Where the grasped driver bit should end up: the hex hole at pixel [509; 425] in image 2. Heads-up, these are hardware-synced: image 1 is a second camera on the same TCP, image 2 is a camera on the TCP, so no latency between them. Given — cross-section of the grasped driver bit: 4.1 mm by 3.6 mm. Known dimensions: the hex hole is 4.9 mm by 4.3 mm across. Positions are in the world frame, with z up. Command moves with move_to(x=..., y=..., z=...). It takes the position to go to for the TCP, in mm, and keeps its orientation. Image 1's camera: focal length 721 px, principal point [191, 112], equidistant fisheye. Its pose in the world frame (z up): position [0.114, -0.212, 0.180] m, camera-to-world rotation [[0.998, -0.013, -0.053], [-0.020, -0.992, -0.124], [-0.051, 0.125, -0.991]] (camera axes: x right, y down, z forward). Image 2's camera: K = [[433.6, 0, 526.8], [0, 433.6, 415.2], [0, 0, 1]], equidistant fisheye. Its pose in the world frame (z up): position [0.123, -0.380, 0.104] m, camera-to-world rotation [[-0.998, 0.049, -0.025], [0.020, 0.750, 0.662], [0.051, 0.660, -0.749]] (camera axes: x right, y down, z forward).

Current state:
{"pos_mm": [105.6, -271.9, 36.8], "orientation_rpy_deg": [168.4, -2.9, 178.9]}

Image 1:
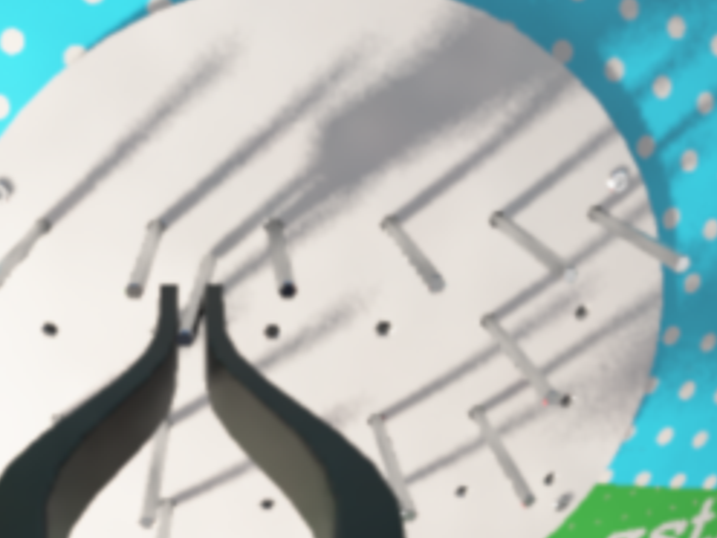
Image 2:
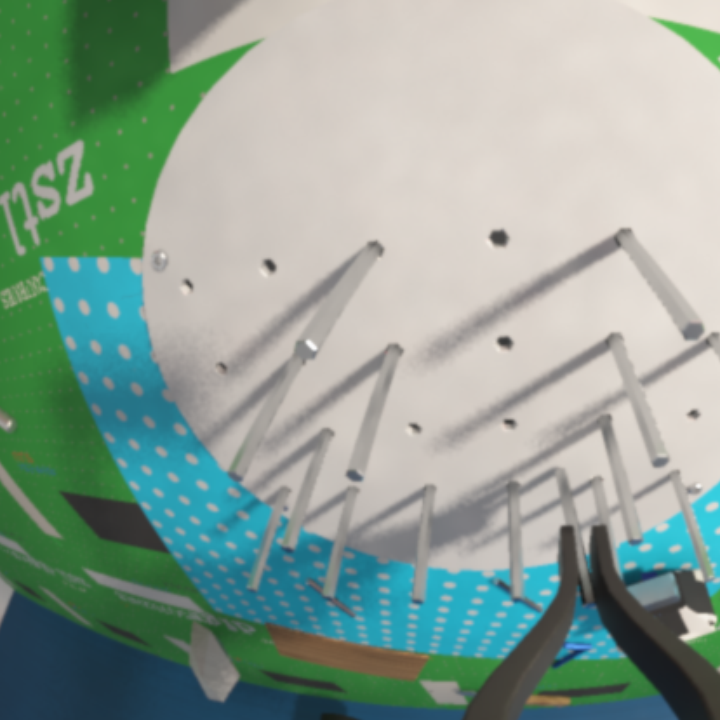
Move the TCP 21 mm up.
move_to(x=105.6, y=-271.9, z=57.8)
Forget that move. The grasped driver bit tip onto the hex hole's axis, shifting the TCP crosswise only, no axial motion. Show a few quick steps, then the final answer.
Now at [105.6, -271.9, 36.8]
Move by [16.3, -20.6, 0.0]
x: 105.6 + 16.3 = 121.9
y: -271.9 - 20.6 = -292.5
z: 36.8 + 0.0 = 36.8
=> move_to(x=121.9, y=-292.5, z=36.8)
